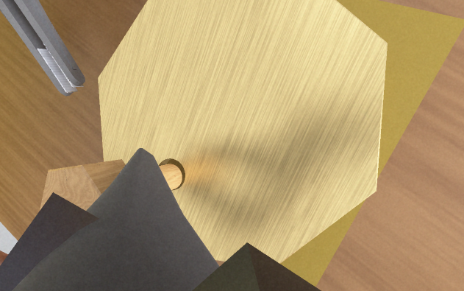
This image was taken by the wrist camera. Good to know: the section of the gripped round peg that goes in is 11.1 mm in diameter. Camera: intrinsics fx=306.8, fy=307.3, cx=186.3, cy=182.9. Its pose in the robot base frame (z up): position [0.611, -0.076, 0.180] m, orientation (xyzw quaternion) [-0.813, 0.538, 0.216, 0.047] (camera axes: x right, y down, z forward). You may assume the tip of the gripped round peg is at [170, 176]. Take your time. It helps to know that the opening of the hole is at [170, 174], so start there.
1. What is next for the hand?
It's lined up and straight, so guide it straight in.
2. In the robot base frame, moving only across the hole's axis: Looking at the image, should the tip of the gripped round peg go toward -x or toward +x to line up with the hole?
+x
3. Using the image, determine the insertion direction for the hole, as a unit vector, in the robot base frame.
[0.00, 0.00, -1.00]
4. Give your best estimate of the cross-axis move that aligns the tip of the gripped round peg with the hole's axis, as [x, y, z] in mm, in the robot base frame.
[0.8, 0.4, 0.0]
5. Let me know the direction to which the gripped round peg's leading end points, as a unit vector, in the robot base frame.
[0.00, 0.00, -1.00]
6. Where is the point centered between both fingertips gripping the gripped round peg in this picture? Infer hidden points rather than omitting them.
[118, 189]
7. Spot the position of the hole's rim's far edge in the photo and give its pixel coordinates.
[157, 178]
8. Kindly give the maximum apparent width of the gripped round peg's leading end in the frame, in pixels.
26
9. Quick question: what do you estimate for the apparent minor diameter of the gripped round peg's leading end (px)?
22
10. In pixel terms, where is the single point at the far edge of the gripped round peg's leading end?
[159, 179]
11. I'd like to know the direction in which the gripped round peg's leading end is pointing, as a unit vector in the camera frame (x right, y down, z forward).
[0.41, -0.16, 0.90]
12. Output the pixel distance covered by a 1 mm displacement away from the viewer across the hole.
2.0
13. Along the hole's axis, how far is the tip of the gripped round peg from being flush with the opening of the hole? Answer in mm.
0 mm
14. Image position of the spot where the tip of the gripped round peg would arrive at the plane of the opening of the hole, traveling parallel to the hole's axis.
[170, 176]
